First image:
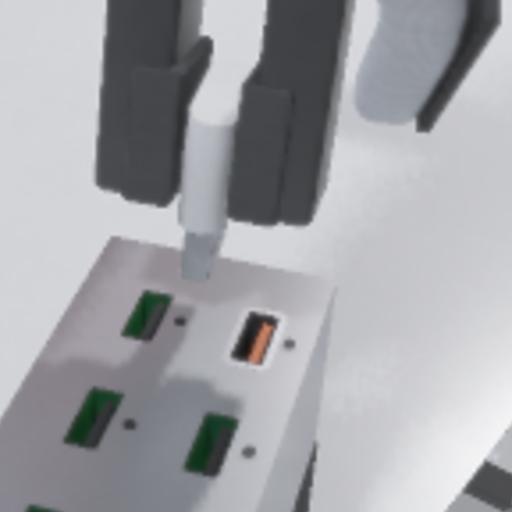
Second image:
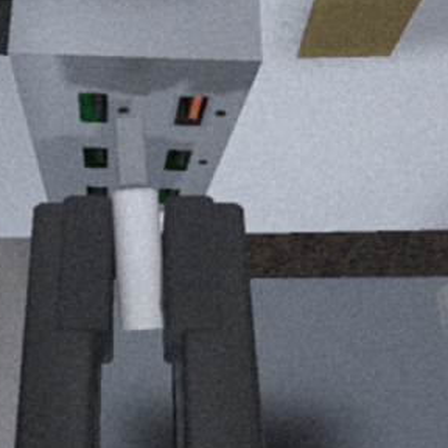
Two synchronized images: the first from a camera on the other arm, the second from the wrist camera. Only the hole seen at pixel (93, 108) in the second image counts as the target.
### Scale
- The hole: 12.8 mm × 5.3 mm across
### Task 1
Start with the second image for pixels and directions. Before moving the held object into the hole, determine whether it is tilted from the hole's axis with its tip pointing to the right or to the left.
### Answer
left
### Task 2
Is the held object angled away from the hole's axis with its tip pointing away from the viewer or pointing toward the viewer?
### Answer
toward
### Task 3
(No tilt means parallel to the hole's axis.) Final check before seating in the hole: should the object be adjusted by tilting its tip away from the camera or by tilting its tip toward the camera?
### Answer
It should be adjusted by tilting its tip 8° away from the camera.
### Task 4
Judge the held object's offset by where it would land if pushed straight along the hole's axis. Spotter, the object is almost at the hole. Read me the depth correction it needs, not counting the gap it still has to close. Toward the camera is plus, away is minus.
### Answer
-8.7 mm
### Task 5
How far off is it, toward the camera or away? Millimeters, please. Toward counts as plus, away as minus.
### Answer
+8.7 mm
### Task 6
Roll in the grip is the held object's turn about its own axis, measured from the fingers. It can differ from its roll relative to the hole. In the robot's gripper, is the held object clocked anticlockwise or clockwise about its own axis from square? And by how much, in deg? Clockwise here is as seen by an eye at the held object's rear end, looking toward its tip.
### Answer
1° clockwise
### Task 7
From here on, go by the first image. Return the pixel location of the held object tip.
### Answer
(202, 256)
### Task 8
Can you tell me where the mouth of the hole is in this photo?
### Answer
(147, 315)
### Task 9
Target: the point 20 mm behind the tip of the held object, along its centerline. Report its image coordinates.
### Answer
(215, 160)
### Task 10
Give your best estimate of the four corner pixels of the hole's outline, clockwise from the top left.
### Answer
(144, 289), (175, 295), (151, 342), (118, 336)
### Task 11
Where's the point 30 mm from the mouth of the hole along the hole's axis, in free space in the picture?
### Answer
(150, 150)
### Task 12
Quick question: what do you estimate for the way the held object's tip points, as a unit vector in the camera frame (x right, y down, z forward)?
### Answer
[-0.12, 0.59, 0.80]
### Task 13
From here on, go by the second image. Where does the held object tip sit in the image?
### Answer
(128, 126)
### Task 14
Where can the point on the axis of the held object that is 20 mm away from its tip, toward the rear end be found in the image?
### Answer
(137, 246)
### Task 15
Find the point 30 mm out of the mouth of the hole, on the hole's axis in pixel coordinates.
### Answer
(85, 273)
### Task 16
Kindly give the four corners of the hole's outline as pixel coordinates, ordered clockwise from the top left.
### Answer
(77, 92), (107, 93), (107, 123), (80, 122)
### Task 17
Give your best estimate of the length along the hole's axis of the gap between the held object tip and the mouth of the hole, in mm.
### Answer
7.0
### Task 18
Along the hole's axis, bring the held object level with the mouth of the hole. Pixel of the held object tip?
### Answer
(129, 88)
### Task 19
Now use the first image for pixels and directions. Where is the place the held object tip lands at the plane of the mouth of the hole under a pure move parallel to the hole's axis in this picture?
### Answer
(201, 292)
